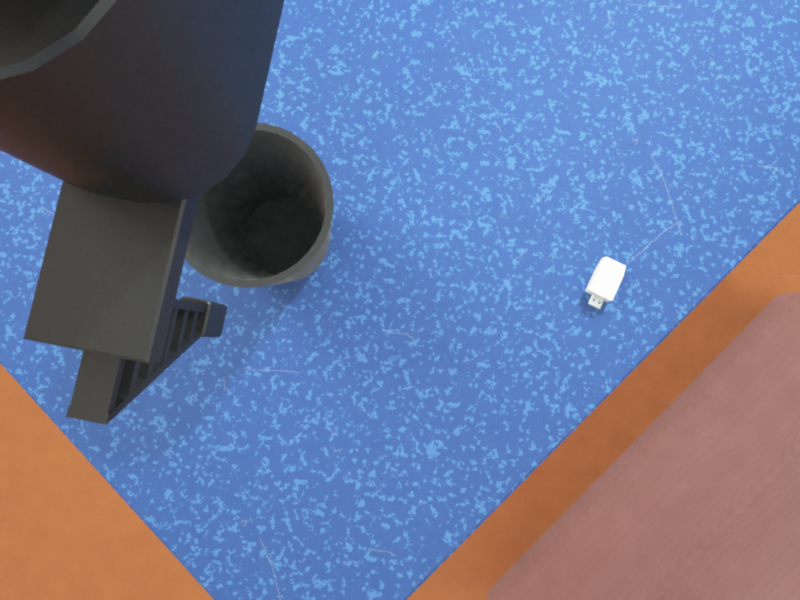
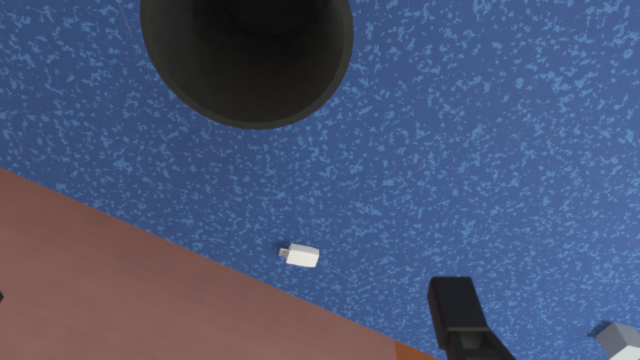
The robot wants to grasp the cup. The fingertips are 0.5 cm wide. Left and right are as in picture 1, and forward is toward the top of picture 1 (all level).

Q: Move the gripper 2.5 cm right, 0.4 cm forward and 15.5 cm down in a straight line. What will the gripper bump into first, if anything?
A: The cup
